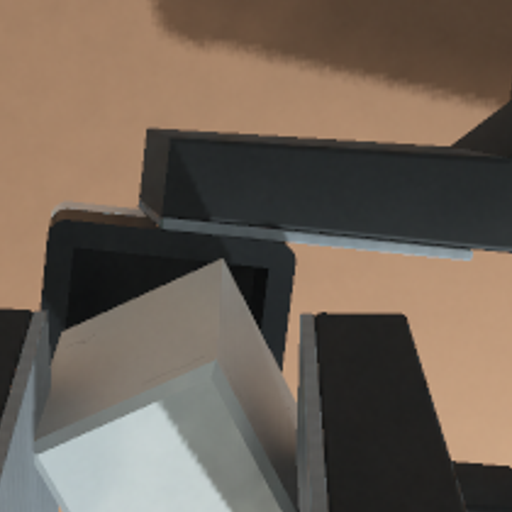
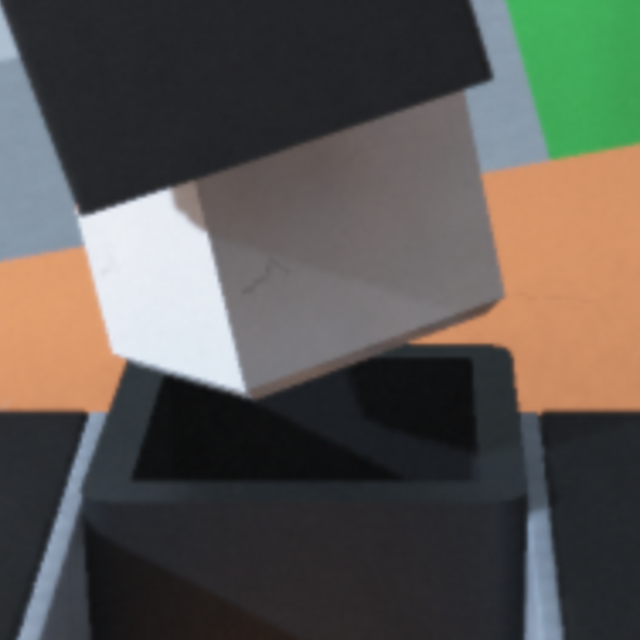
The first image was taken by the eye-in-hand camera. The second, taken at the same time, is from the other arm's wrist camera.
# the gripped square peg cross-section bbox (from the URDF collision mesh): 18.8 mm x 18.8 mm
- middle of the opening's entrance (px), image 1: (161, 353)
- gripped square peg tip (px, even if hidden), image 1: (182, 367)
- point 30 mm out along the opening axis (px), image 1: (178, 414)
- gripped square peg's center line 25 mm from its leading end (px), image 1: (170, 471)
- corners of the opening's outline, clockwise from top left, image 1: (73, 247), (268, 268), (245, 456), (53, 439)
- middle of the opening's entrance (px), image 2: (313, 415)
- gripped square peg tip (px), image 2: (307, 339)
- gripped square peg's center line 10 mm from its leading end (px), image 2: (272, 188)
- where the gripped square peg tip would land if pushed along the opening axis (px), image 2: (309, 426)
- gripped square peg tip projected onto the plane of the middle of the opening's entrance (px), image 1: (178, 357)
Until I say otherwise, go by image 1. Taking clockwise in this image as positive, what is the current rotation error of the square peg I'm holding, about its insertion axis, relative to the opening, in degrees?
-33°
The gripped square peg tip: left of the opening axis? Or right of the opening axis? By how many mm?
right, 1.9 mm
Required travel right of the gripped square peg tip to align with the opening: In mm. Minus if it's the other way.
-1.9
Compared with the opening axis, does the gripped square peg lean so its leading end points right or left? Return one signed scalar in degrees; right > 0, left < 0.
6
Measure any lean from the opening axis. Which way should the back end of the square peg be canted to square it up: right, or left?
It should be canted right.
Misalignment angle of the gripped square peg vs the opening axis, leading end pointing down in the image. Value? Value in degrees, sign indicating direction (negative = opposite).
-11
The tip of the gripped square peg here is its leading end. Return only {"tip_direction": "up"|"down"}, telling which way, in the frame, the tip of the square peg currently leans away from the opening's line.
{"tip_direction": "up"}
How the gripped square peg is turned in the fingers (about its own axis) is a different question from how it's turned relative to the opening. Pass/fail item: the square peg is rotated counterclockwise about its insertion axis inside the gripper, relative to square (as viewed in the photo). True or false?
True
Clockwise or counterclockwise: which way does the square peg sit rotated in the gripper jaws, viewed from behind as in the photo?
Counterclockwise
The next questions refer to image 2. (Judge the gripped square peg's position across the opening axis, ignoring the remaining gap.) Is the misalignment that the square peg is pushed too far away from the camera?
No
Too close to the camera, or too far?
Too close.
